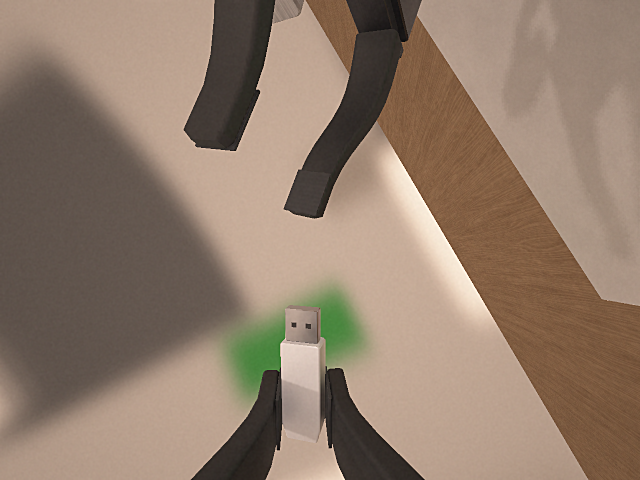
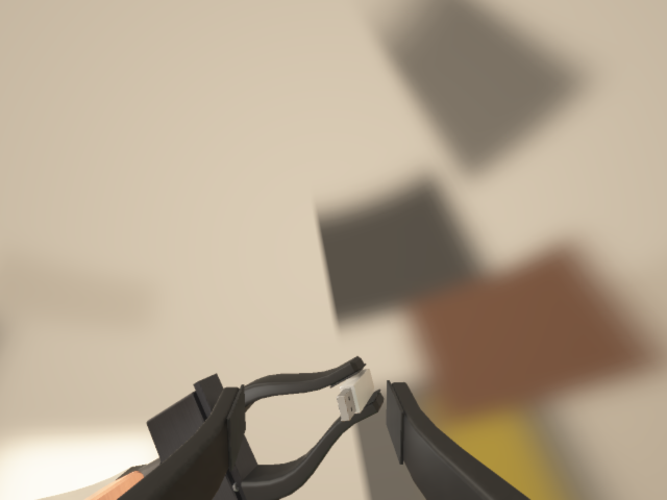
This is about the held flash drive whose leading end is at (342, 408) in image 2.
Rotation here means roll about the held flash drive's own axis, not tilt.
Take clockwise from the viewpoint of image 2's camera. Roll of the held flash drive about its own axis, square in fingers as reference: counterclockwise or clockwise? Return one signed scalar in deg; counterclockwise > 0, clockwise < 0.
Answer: -18
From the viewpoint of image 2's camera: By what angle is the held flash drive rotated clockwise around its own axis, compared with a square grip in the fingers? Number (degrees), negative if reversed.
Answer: 18
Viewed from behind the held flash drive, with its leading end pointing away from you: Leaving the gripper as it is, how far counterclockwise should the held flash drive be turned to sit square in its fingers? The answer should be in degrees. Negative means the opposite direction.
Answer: -18
